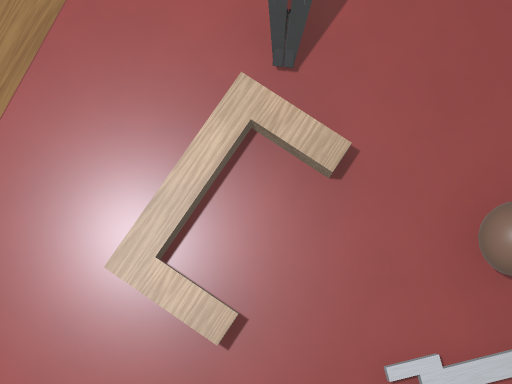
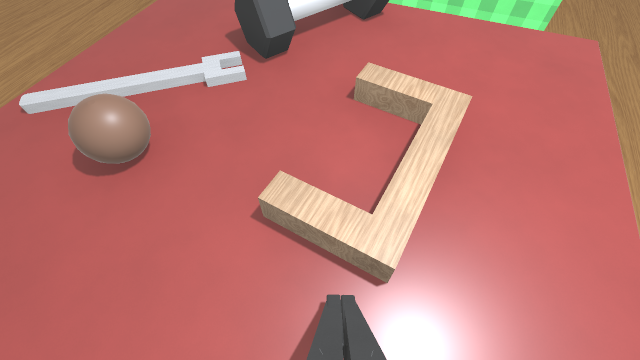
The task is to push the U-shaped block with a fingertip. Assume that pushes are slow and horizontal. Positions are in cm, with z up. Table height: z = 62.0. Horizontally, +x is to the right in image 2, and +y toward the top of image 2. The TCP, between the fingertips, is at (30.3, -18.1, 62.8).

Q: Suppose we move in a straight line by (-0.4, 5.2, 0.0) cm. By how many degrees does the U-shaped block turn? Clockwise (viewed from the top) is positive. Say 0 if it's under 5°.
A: 7
